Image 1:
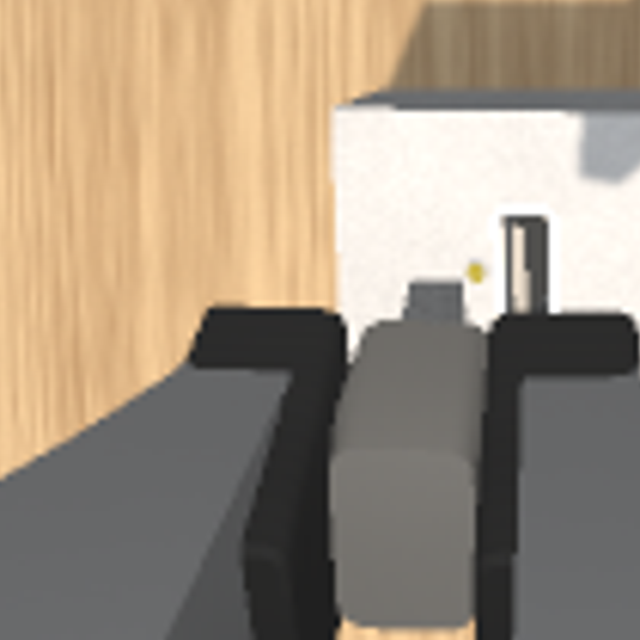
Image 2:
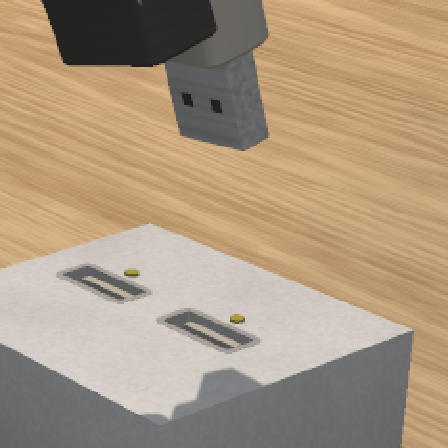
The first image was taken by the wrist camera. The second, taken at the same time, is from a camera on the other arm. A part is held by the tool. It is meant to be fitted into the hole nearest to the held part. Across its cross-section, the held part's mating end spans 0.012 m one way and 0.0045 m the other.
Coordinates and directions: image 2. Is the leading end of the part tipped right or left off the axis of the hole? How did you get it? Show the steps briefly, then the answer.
Leading end at [224, 136]
10 mm back along its center line: [208, 62]
If it were straight, that would be at [228, 58]
The difference has a component of 19.7 px left
At about 8.32 px/mm, that's 19.7 / 8.32 = 2.4 mm
Its tail end leans asin(2.4 / 10) = 14° that way, so its leading end points right
Answer: Right
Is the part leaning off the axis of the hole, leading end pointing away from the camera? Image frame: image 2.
Yes
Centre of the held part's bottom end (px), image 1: [438, 346]
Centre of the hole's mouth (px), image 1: [525, 274]
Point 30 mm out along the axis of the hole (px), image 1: [432, 366]
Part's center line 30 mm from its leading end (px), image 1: [406, 528]
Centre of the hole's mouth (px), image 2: [207, 330]
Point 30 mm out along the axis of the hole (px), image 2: [219, 108]
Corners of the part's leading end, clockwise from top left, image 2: [179, 136], [205, 121], [270, 137], [243, 152]
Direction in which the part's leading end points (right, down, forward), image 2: [0.29, 0.82, 0.49]
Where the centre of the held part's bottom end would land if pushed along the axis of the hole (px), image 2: [214, 330]
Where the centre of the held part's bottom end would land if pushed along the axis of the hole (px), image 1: [519, 269]
